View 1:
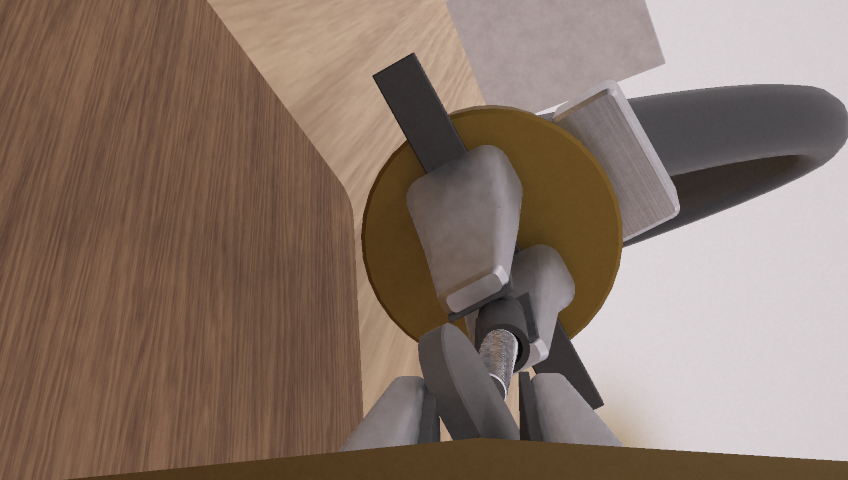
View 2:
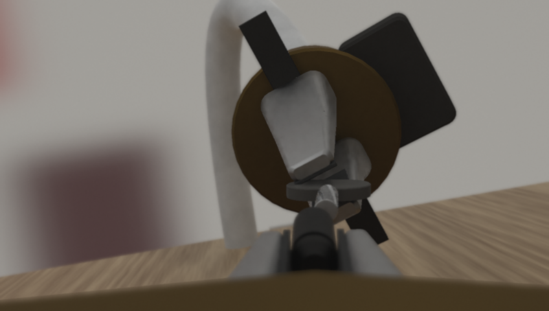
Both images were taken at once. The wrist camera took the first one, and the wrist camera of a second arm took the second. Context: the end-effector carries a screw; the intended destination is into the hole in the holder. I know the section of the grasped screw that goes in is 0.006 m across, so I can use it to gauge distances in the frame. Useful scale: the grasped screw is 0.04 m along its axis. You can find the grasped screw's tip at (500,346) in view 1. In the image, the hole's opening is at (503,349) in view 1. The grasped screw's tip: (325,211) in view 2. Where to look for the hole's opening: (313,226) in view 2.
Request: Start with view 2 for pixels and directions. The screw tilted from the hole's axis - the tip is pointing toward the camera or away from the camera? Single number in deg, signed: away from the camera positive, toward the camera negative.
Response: -5.4
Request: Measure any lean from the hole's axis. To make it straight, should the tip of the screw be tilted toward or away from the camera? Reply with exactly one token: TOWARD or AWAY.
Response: AWAY
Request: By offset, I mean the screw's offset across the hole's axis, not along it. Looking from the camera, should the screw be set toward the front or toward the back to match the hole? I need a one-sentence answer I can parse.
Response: It should be set toward the back.
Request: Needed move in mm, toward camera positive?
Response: -0.8 mm
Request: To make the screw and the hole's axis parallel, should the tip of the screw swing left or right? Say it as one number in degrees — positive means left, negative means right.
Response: -2.8
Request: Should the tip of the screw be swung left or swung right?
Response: It should be swung right.
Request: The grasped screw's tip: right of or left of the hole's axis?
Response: right
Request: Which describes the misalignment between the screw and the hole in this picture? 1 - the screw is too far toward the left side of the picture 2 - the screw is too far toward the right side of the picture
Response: 2
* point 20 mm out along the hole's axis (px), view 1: (506,388)
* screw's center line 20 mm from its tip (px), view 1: (487,386)
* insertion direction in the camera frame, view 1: [0.06, -0.17, 0.98]
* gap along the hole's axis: 8.5 mm
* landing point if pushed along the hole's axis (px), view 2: (326,222)
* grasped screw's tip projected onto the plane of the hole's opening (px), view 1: (499,331)
